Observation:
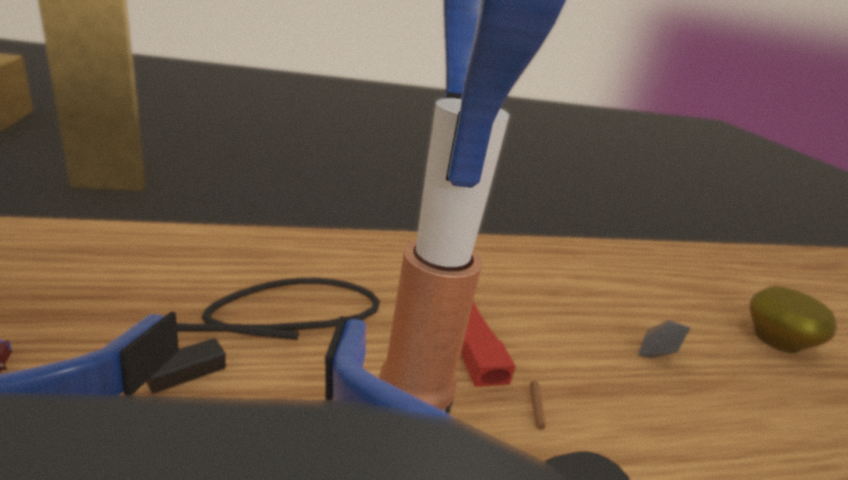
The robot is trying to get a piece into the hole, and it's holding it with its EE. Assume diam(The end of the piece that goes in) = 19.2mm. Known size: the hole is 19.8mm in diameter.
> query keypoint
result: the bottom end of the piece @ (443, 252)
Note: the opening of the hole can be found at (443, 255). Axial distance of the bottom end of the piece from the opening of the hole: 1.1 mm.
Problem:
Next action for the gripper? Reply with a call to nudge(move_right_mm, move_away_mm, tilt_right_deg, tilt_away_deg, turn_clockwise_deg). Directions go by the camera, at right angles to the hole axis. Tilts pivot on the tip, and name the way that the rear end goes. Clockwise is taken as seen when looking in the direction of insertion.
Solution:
nudge(0.3, 0.1, 0, 0, 0)
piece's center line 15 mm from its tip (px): (451, 209)
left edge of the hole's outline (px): (413, 248)
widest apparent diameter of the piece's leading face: 55 px
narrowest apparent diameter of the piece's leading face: 26 px
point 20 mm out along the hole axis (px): (455, 197)
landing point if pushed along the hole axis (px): (442, 254)
